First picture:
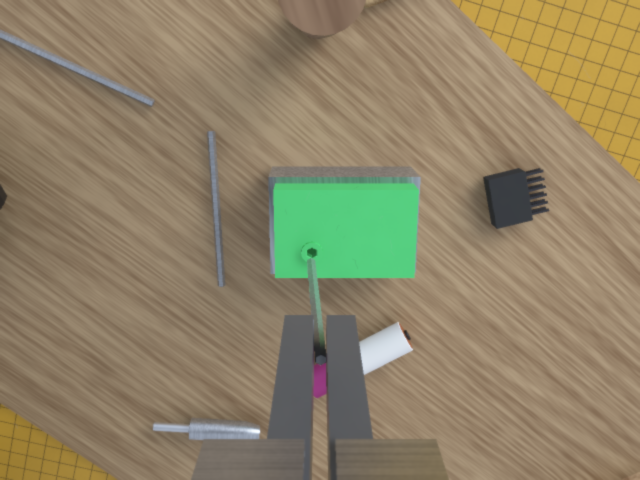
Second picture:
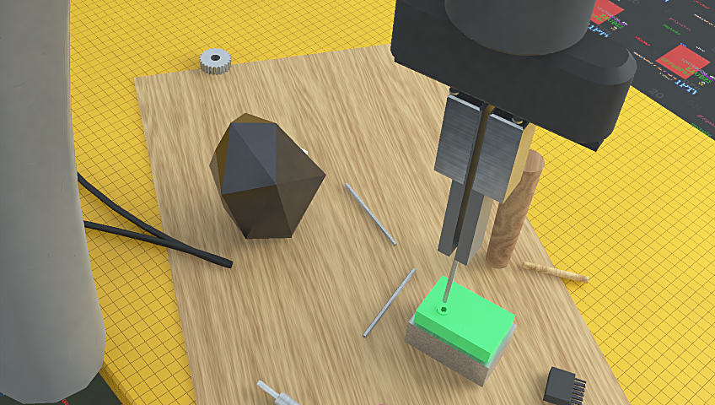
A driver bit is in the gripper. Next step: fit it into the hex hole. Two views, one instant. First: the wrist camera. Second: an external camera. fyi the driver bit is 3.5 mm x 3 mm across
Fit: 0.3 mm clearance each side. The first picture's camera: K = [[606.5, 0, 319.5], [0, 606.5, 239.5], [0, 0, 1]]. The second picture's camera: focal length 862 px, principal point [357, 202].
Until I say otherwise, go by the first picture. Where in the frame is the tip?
[311, 261]
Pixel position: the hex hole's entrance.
[311, 253]
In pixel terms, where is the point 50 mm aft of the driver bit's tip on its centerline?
[317, 325]
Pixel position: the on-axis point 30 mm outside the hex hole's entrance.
[312, 280]
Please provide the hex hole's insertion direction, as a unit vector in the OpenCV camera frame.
[-0.02, -0.29, 0.96]
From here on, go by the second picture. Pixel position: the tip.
[444, 301]
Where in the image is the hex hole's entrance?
[443, 309]
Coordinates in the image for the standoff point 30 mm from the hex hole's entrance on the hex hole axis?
[450, 281]
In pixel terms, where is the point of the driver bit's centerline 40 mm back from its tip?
[454, 266]
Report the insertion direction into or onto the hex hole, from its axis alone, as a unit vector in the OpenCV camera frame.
[-0.07, 0.67, 0.74]
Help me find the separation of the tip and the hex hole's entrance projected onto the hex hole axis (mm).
9.1 mm
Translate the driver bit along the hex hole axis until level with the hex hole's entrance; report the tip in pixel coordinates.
[442, 309]
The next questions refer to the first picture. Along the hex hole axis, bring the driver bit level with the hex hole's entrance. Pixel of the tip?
[310, 254]
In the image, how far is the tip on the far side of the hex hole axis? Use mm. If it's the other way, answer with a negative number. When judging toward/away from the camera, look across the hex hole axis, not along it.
0.5
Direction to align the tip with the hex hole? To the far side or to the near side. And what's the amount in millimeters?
Near side, 0.5 mm
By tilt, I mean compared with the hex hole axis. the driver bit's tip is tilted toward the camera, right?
yes
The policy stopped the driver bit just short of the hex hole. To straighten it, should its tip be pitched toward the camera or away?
Its tip should be pitched away from the camera.
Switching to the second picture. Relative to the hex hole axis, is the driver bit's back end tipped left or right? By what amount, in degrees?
Right, 1°
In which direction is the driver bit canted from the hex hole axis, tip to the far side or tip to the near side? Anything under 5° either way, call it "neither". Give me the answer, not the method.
neither
